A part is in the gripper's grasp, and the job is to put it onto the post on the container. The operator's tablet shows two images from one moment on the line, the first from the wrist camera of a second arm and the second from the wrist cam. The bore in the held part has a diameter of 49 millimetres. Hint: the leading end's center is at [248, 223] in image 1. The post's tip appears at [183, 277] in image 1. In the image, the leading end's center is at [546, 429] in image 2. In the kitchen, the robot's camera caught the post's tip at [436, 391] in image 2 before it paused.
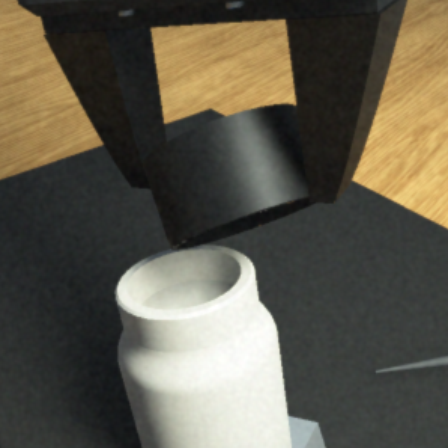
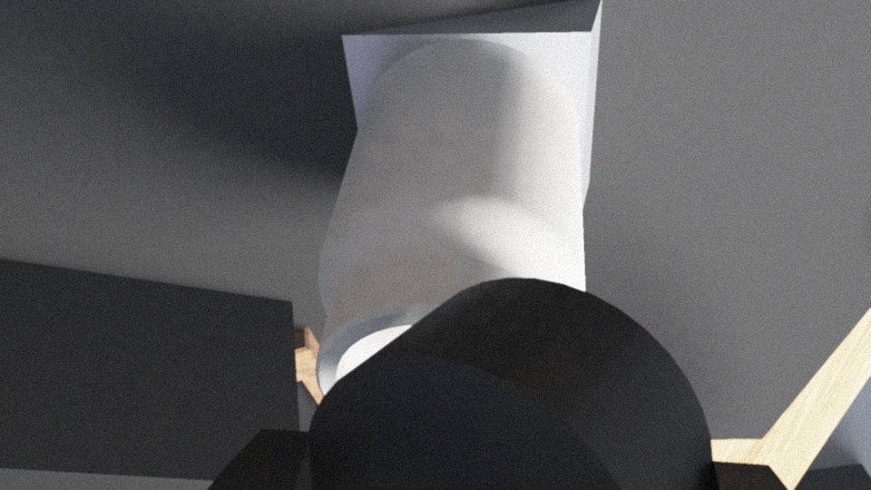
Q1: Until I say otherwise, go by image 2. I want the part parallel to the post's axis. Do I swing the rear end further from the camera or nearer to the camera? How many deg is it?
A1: 21 deg further

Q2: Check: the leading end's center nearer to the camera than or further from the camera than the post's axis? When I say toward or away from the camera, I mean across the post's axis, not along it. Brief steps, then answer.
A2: Image 2: leading end at [546, 429], post at [436, 391]
Image 1: leading end at [248, 223], post at [183, 277]
Let g be the gap along the axis, d the offset away from image 2's camera, and s the offset to the right in image 2
s ≈ 19.5 mm
In image 2 it looks 3.6 mm out along the axis: 0.81 g + 0.58 d - 0.05 s = 3.6
In image 1 it looks 12.8 mm out along the axis: 0.87 g - 0.38 d - 0.31 s = 12.8
Solving: g = 15.6 mm, d = -13.9 mm
=> nearer

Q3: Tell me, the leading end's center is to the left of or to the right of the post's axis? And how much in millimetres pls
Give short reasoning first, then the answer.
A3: Leading end at [546, 429], post at [436, 391]
Gap along the axis ≈ 15.5 mm
Pushed straight on, it lands at [546, 354]
Its miss has a component of 106.9 px to the right
Scale that way ≈ 5.48 px/mm
Offset = 106.9 / 5.48 = 19.5 mm
=> 19.5 mm right

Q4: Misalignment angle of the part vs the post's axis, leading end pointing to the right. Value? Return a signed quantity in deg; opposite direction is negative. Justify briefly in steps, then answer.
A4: Leading end at [546, 429]
10 mm back along its center line: [519, 462]
If it were straight, that would be at [545, 485]
The difference has a component of 28.1 px to the left
At about 6.6 px/mm, that's 28.1 / 6.6 = 4.3 mm
Its rear end leans asin(4.3 / 10) = 25° that way, so its leading end points to the right
=> 25
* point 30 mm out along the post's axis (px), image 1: [167, 194]
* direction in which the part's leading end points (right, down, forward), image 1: [0.32, 0.95, 0.00]
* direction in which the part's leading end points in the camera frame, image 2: [0.51, -0.32, 0.80]
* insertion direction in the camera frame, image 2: [0.10, -0.69, 0.72]
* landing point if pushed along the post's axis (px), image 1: [254, 265]

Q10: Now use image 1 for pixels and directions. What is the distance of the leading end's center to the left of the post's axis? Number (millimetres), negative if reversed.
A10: -23.9

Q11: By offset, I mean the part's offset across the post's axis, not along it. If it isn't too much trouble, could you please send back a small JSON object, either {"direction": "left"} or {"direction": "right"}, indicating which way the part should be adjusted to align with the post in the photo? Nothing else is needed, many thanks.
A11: {"direction": "left"}
